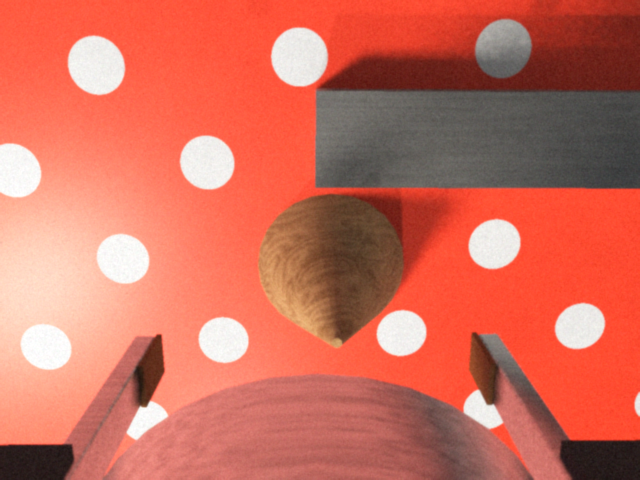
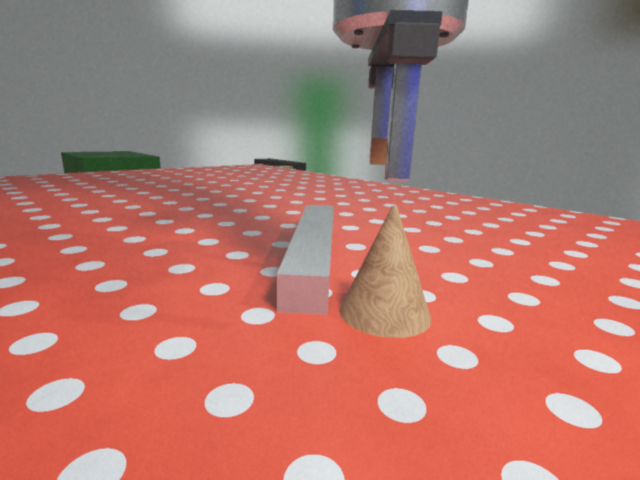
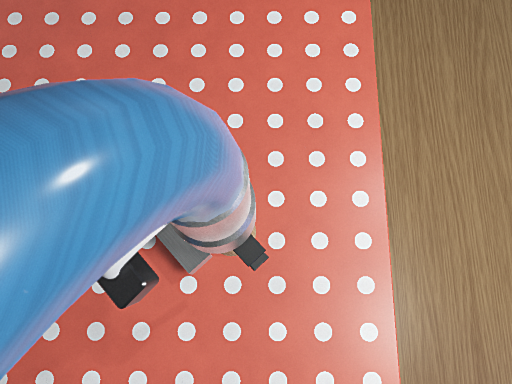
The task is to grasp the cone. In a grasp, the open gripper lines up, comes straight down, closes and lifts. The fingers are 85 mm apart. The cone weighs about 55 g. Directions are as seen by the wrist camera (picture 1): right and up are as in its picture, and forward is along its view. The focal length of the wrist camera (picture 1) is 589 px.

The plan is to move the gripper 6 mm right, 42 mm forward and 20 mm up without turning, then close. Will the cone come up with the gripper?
No.

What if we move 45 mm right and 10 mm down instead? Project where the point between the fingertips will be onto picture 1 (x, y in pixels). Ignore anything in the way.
(479, 388)

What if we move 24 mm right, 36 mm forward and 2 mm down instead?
(387, 337)

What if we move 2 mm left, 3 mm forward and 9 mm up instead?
(308, 318)

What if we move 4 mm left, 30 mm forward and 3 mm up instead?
(305, 325)

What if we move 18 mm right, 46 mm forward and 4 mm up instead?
(367, 316)

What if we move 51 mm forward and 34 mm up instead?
(317, 231)

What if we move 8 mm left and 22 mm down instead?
(287, 430)
